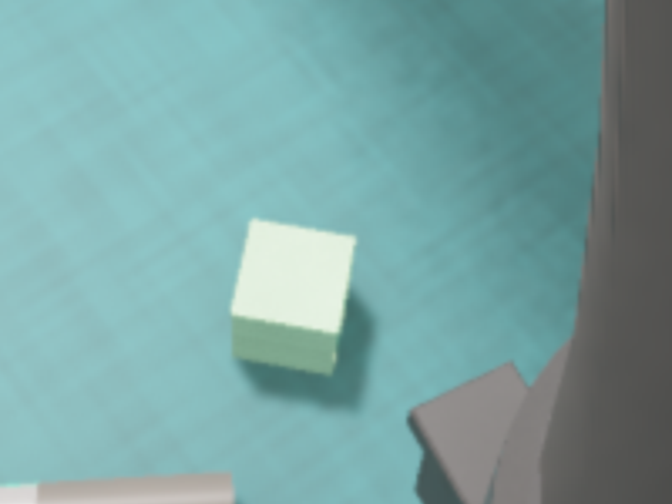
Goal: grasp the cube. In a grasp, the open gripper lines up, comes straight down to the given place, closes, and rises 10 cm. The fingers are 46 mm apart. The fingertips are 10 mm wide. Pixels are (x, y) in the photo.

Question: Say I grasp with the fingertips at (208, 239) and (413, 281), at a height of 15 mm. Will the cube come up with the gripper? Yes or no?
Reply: Yes
